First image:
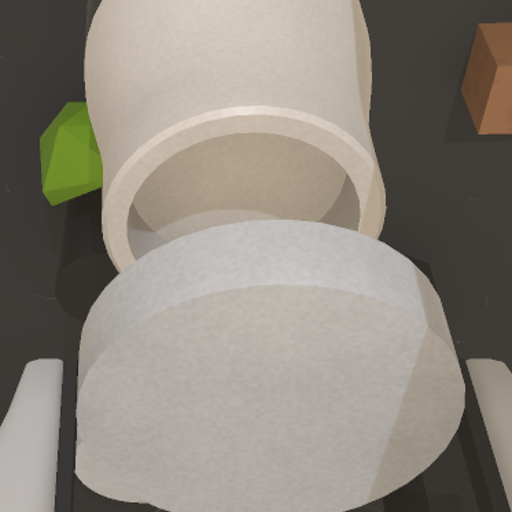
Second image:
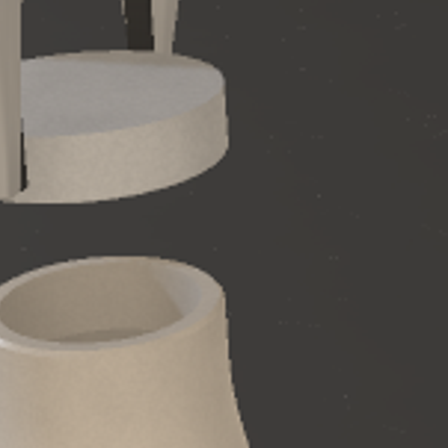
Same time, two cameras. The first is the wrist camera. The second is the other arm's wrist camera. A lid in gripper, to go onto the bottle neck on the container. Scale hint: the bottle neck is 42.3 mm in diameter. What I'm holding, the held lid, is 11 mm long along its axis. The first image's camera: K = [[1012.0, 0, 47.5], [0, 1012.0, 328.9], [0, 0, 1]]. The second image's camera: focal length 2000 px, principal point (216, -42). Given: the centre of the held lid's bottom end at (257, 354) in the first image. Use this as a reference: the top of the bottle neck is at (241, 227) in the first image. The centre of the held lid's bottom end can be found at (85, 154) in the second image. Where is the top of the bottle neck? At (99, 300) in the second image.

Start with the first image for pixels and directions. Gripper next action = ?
It's lined up and straight, so push it straight on.
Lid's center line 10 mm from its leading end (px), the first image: (264, 413)
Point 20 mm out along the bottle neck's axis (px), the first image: (252, 323)
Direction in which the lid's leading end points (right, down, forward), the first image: [0.06, -0.73, 0.69]
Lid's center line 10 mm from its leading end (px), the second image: (80, 97)
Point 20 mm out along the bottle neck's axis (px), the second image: (89, 189)
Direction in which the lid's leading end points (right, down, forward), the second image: [0.07, 0.97, 0.23]
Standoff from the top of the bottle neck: 26.1 mm
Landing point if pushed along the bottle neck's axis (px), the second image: (98, 300)
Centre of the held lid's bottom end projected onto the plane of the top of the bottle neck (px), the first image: (243, 225)
